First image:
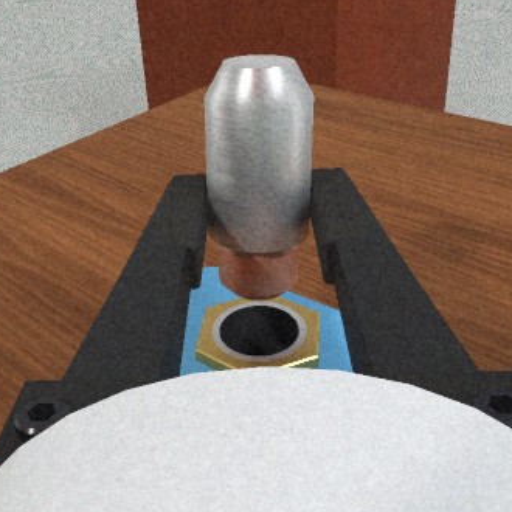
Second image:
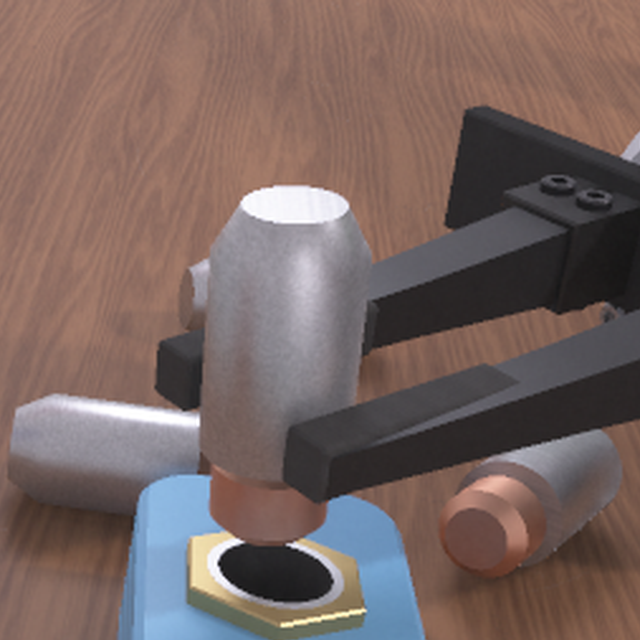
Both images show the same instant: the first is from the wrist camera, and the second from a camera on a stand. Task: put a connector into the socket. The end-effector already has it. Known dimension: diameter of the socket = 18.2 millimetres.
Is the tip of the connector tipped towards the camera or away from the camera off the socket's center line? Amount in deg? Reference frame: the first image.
6° towards
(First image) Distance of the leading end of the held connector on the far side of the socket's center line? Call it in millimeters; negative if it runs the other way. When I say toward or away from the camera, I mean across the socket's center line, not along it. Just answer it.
3.9
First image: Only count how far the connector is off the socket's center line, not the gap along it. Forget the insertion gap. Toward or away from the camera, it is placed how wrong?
Too far away from the camera
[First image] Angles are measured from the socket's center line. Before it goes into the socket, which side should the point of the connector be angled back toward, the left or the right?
It should be angled back toward the right.
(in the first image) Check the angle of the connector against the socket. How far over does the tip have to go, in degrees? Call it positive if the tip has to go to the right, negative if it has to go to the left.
+2°
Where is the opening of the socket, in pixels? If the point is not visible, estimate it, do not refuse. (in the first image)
(258, 329)
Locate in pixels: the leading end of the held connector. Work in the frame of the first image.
(258, 286)
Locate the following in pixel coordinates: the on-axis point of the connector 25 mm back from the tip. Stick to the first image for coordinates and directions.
(258, 183)
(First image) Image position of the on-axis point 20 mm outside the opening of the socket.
(255, 256)
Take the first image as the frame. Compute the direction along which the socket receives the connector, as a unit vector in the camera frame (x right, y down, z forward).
[0.07, 0.87, 0.49]
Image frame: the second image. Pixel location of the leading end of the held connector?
(266, 525)
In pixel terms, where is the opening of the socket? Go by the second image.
(275, 571)
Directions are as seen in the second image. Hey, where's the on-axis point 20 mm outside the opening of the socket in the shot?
(300, 459)
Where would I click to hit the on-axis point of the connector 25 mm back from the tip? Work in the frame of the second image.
(279, 377)
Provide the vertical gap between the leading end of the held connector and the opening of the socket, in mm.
9.2
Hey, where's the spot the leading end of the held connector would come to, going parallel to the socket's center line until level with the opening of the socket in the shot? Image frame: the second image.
(255, 576)
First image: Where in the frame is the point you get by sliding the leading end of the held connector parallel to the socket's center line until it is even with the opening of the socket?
(259, 319)
